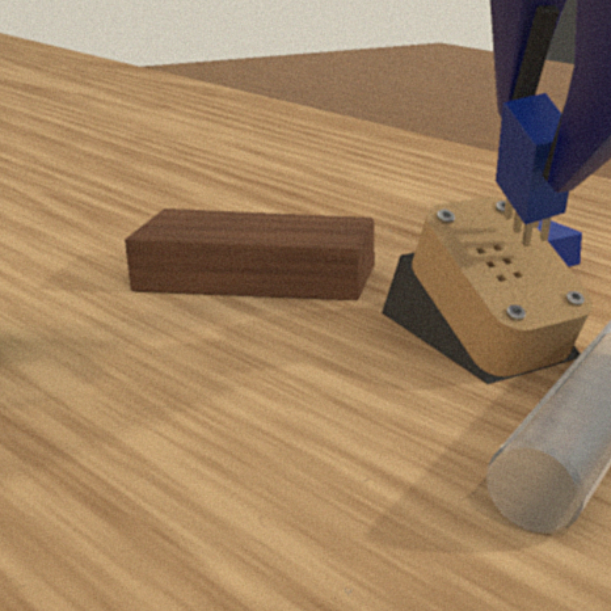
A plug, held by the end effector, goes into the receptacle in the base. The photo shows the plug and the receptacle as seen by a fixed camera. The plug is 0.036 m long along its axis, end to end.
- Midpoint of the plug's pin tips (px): (525, 228)
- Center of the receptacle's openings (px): (499, 262)
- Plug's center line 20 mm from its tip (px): (533, 170)
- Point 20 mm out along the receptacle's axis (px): (522, 201)
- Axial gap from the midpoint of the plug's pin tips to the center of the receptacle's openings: 6.0 mm
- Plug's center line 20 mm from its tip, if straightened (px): (549, 166)
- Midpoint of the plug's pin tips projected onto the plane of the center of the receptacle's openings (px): (518, 245)
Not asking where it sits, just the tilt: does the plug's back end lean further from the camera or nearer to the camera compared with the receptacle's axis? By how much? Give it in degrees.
10 deg nearer
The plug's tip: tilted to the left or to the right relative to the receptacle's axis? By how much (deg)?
9 deg right
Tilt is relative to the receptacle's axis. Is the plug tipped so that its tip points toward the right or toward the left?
Its tip points toward the right.
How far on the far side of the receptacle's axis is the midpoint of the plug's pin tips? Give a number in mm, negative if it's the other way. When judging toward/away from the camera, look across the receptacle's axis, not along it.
9.3
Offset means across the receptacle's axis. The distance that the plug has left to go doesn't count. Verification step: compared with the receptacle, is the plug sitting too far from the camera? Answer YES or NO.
YES
